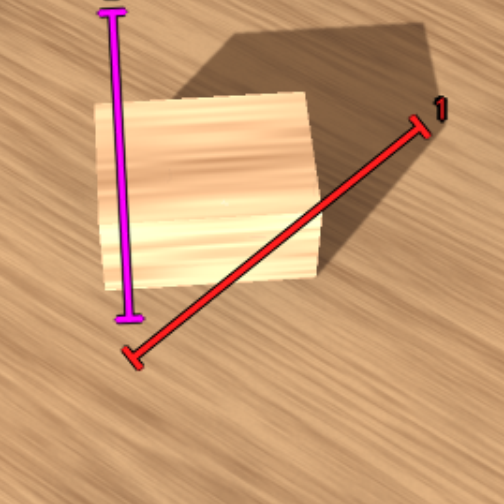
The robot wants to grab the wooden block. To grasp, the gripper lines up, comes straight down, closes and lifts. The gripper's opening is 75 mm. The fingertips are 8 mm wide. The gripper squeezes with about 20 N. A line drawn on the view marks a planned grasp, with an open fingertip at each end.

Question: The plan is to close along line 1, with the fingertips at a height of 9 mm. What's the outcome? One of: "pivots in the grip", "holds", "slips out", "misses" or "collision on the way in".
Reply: slips out
